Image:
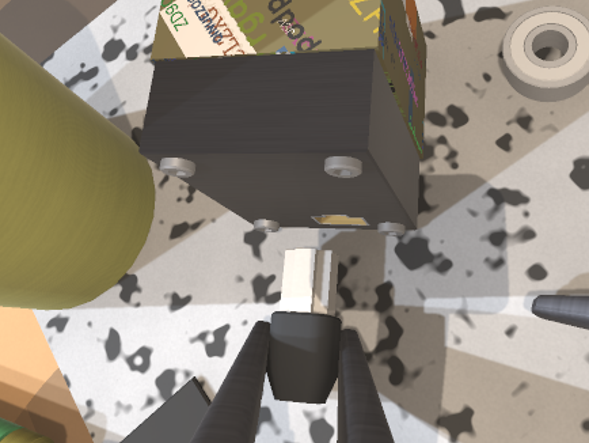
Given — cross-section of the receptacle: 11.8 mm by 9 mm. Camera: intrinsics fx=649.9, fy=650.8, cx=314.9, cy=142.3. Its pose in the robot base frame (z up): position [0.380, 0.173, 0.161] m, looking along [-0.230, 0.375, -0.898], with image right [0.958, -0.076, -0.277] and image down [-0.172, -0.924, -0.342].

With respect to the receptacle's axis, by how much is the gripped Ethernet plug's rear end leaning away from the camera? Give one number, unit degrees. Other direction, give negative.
0

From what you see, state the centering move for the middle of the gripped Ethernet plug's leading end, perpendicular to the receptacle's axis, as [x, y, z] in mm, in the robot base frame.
[6.4, -1.1, 0.2]

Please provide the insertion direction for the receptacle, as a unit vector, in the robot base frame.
[0.17, 0.99, 0.00]

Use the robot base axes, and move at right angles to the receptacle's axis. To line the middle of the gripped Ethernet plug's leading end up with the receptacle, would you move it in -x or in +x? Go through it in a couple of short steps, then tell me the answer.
Move right ≈ 6.2 mm, along [0.95, -0.16, -0.28]
Move away from the camera ≈ -2.0 mm, along [-0.27, 0.05, -0.96]
x: 6.2 × 0.95 + -2.0 × -0.27 = 6.4 mm
Final answer: +x

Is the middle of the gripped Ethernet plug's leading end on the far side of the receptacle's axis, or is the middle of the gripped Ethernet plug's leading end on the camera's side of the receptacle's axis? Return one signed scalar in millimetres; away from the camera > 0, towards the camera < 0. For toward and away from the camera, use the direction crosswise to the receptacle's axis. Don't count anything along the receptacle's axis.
2.0

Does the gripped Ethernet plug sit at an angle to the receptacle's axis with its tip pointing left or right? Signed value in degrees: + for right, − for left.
0

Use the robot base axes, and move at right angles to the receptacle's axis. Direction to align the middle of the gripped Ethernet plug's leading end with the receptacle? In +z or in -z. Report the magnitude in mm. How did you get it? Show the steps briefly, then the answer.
Move right ≈ 6.2 mm, along [0.95, -0.16, -0.28]
Move away from the camera ≈ -2.0 mm, along [-0.27, 0.05, -0.96]
z: 6.2 × -0.28 + -2.0 × -0.96 = 0.2 mm
Final answer: +z, 0.2 mm

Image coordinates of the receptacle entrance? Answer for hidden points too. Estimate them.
(340, 220)

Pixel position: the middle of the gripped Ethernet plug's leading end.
(312, 251)

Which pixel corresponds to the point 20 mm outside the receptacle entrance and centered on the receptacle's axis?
(334, 304)

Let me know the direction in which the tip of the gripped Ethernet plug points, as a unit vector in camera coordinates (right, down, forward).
[0.08, -0.94, 0.33]

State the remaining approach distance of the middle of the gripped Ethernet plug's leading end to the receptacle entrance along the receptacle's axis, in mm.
7.8 mm

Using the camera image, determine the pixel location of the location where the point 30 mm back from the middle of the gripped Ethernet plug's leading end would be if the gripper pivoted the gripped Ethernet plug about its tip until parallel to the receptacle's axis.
(300, 382)

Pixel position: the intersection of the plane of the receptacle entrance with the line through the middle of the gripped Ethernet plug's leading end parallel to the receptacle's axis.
(315, 220)
